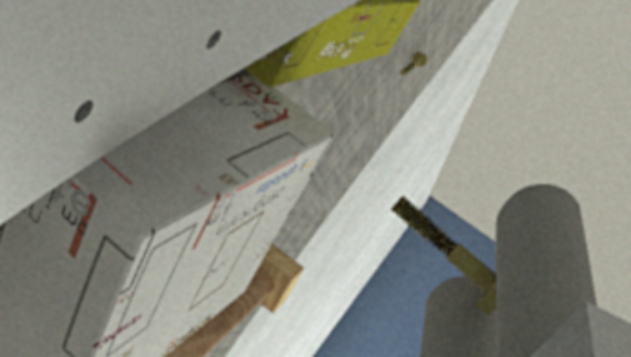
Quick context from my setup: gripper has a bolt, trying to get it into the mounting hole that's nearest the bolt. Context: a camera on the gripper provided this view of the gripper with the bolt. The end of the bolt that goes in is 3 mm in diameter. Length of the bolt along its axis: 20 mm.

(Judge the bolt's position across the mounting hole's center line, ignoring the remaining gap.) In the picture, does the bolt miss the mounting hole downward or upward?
It misses downward in the picture.
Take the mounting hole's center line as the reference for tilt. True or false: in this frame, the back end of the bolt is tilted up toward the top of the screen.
False
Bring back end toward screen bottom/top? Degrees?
Toward screen top, 5°
